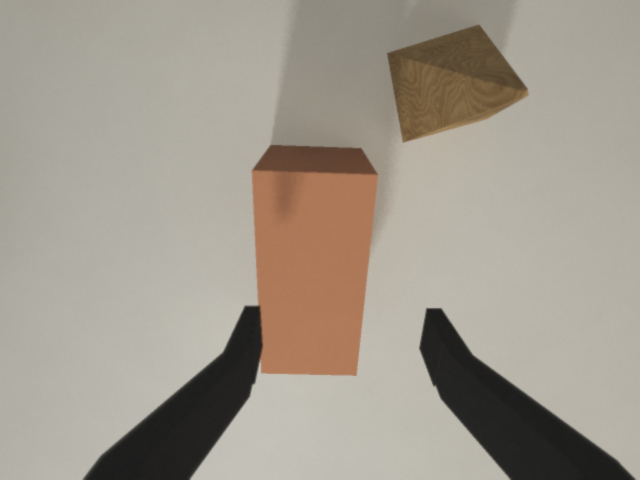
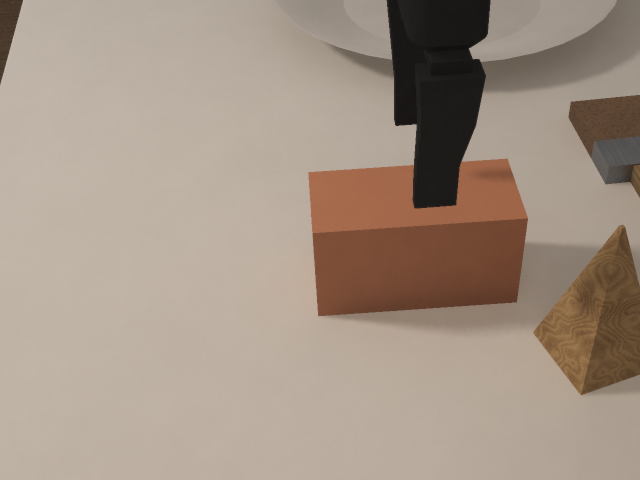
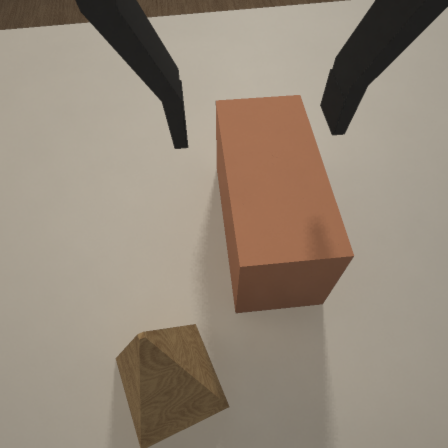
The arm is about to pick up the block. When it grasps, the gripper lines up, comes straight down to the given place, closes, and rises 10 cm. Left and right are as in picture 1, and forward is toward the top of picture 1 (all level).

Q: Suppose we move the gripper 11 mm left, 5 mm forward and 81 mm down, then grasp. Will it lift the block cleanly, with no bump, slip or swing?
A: Yes

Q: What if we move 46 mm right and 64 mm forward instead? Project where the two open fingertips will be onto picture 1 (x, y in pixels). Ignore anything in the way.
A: (410, 143) and (613, 147)

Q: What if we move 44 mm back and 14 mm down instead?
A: (273, 385) and (401, 386)

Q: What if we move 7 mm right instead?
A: (281, 326) and (442, 328)

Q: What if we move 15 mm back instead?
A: (264, 358) and (417, 359)

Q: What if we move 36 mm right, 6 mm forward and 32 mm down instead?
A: (354, 268) and (486, 270)

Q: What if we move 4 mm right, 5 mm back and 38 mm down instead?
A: (283, 282) and (407, 283)

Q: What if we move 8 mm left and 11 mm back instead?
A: (241, 351) and (396, 353)

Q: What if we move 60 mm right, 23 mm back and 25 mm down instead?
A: (406, 330) and (533, 332)
